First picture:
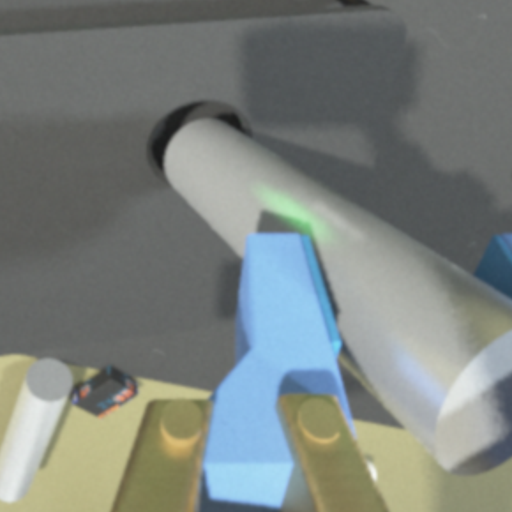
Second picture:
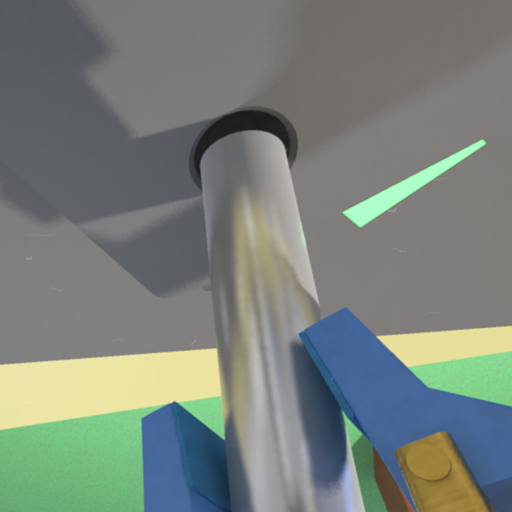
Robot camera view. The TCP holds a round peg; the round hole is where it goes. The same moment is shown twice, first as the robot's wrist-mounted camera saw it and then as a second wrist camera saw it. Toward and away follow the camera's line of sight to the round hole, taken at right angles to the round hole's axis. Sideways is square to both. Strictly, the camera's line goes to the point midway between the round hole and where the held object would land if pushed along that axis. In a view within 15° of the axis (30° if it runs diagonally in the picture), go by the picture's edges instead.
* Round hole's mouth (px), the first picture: x=199, y=146
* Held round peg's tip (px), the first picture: x=203, y=158
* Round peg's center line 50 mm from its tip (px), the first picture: x=310, y=244
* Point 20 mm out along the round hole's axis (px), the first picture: x=217, y=191
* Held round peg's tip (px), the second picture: x=241, y=161
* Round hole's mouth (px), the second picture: x=241, y=157
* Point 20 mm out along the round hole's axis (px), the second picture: x=256, y=195
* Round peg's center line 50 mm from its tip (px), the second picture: x=266, y=324
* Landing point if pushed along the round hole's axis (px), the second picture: x=239, y=154
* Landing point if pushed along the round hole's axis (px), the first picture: x=200, y=150

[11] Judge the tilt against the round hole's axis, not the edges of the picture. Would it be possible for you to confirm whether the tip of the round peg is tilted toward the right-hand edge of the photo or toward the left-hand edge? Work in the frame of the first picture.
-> It is tilted toward the left-hand edge.

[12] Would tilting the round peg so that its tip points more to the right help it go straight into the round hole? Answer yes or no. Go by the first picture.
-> yes

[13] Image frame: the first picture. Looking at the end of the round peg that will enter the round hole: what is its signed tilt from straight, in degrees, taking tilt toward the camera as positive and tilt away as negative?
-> -9.6°

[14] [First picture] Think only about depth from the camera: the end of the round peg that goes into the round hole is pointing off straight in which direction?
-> Away from the camera

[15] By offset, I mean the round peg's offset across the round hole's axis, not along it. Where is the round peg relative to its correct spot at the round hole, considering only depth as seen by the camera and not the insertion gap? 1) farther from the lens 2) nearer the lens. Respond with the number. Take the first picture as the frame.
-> 1
